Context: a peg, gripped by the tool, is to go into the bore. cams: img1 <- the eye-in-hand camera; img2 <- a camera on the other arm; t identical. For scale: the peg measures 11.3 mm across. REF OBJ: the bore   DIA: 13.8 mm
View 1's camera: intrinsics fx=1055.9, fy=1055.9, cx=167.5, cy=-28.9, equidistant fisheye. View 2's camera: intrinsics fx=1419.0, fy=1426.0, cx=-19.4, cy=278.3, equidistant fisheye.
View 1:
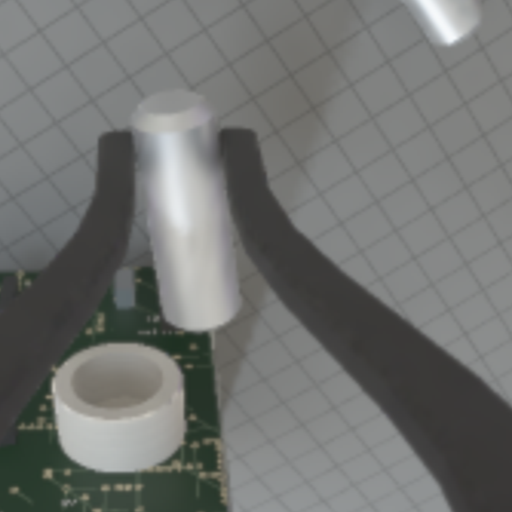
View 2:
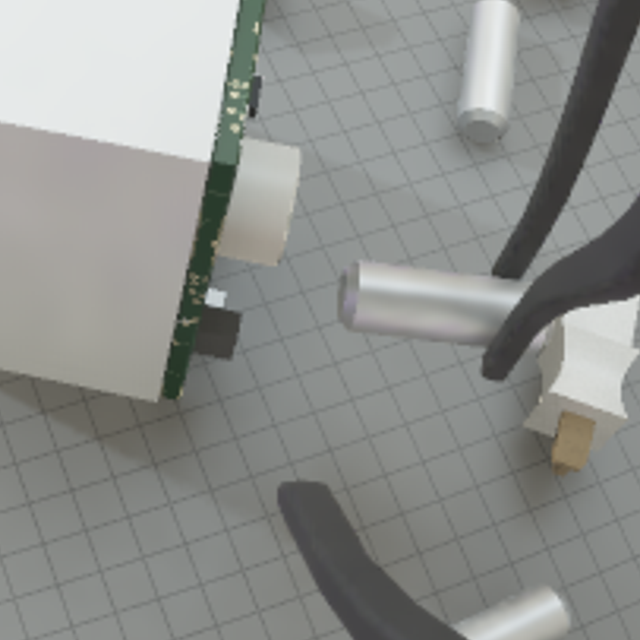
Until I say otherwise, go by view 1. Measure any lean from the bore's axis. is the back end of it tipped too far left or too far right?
left
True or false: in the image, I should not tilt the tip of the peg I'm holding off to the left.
False
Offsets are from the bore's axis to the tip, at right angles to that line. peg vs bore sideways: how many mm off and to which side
13.2 mm, right
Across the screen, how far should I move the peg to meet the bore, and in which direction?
13.2 mm to the left
